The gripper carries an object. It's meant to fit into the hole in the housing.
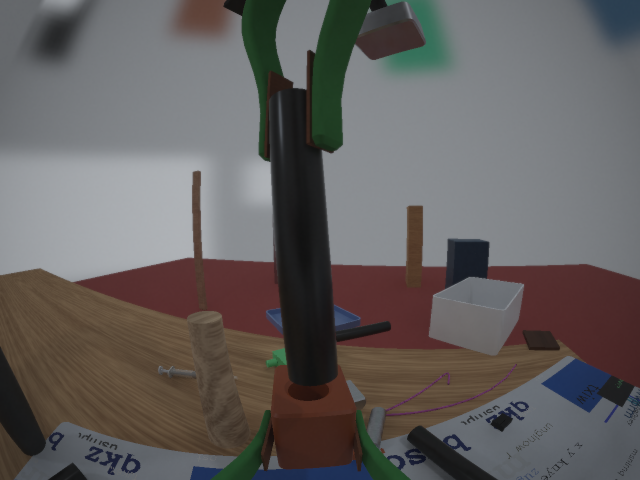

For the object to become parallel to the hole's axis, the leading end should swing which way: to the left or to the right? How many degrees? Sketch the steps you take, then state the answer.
Leading end at x=313, y=373
50 mm back along its center line: x=300, y=220
If it were straight, that would be at x=310, y=219
The difference has a component of 10.1 px to the left
At about 3.34 px/mm, that's 10.1 / 3.34 = 3.0 mm
Its rear end leans asin(3.0 / 50) = 3° that way, so its leading end points to the right
So: left, 3 degrees
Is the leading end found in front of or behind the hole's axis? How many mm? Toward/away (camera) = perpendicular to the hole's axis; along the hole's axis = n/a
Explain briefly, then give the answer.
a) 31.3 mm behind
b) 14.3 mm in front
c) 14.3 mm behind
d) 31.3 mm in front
Leading end at x=313, y=373, hole at x=308, y=387
Gap along the axis ≈ 26.7 mm
Pushed straight in, it lands at x=314, y=430
Its miss has a component of 42.9 px toward the viewer
Scale that way ≈ 1.37 px/mm
Offset = 42.9 / 1.37 = 31.3 mm
So: d
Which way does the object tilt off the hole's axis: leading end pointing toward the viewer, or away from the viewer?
toward
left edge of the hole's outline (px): x=287, y=387
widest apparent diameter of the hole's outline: 41 px
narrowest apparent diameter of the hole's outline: 22 px
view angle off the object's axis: 61 degrees
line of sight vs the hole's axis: 56 degrees
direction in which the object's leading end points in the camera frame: [0.07, 1.00, -0.01]
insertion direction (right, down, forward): [0.01, 1.00, 0.03]
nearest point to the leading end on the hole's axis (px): x=306, y=337
